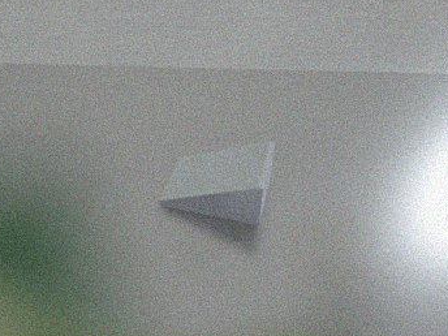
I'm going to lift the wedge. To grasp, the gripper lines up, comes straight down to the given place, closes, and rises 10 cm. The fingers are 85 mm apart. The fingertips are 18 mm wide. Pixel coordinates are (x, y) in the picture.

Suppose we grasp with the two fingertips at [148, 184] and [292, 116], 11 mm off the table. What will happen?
It slips out of the fingers as they lift.
